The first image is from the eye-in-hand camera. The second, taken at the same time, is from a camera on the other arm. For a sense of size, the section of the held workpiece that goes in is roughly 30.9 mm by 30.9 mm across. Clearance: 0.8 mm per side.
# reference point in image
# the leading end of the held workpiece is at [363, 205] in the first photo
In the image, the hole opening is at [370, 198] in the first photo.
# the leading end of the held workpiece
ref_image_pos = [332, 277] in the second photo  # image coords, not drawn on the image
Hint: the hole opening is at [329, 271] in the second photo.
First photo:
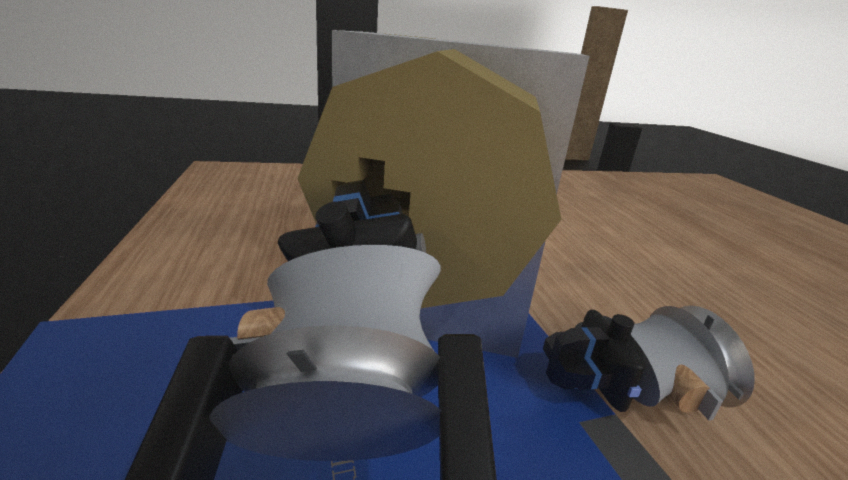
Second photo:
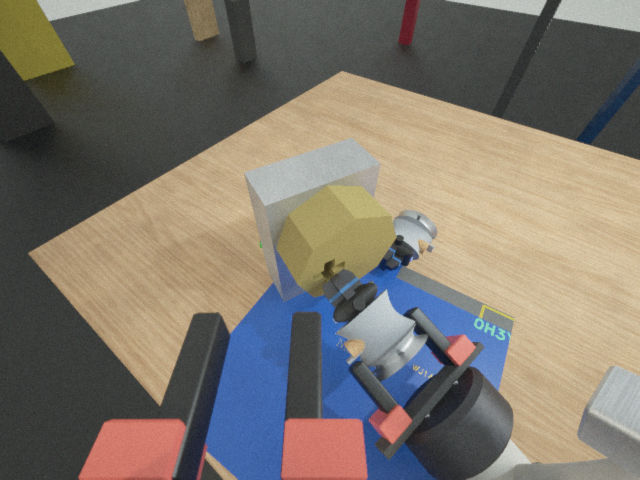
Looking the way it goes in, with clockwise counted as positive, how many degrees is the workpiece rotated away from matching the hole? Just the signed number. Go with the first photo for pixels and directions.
-15
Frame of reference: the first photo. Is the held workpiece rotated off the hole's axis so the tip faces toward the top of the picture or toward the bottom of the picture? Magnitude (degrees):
up, 19°
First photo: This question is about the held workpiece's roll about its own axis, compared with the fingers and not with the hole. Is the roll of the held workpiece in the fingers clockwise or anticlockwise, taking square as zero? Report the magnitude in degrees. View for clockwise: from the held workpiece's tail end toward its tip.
anticlockwise, 11°
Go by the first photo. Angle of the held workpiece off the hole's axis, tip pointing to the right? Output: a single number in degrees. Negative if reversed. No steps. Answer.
-11
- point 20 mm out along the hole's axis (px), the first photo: [353, 217]
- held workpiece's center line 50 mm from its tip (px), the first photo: [347, 310]
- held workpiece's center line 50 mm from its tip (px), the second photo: [371, 323]
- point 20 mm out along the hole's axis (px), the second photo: [341, 288]
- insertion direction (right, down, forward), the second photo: [-0.49, -0.69, 0.54]
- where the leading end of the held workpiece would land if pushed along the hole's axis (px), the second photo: [328, 272]
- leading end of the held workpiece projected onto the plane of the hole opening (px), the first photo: [369, 199]
